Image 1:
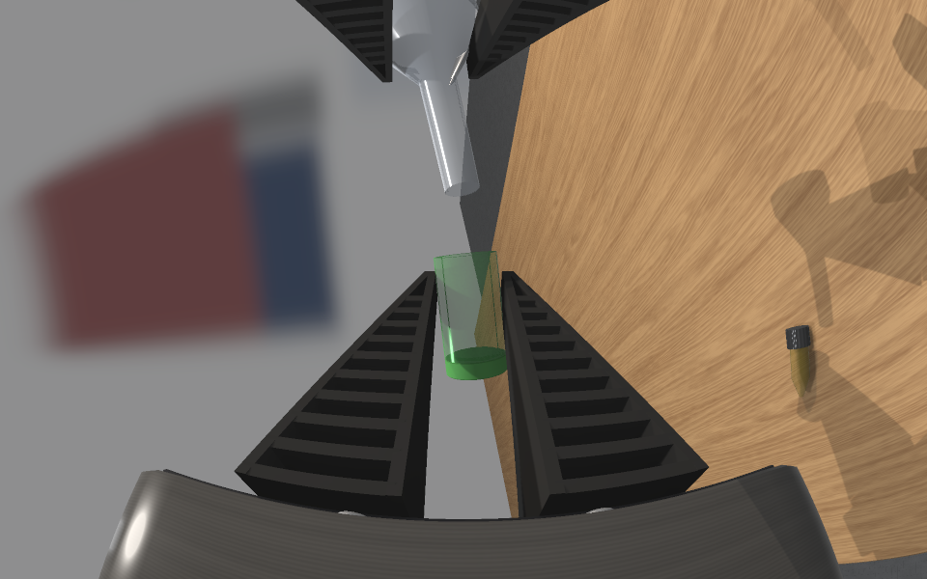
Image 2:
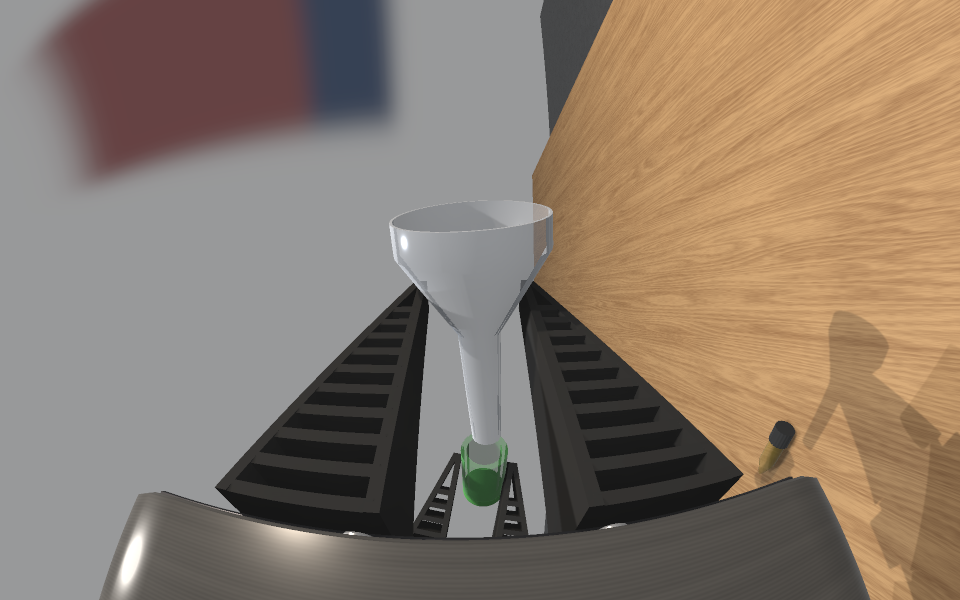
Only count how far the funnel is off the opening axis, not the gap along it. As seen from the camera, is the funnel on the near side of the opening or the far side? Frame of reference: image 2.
near

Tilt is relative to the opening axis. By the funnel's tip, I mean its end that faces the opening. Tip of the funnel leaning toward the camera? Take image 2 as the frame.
Yes

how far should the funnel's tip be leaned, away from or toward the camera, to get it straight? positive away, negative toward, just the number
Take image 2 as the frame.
+10°

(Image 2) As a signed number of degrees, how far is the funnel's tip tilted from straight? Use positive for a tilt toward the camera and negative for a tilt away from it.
+10°

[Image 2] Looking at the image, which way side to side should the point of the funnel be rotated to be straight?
Left

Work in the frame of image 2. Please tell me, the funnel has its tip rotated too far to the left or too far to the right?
Too far to the right.

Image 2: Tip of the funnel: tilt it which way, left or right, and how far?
4° to the left

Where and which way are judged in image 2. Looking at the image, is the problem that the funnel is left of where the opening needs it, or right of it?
It's right of it.
